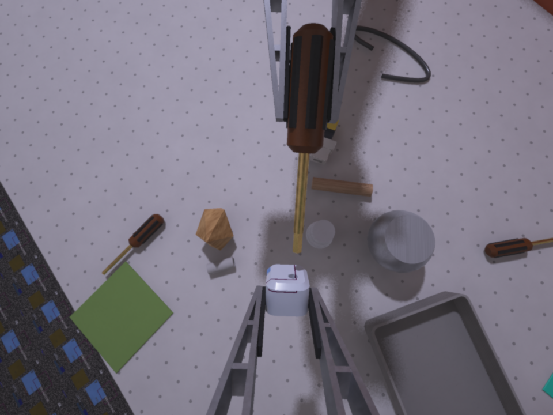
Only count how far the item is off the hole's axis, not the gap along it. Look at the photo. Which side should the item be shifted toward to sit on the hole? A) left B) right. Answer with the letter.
A
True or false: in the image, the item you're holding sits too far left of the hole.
False
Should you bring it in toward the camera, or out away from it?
In toward the camera
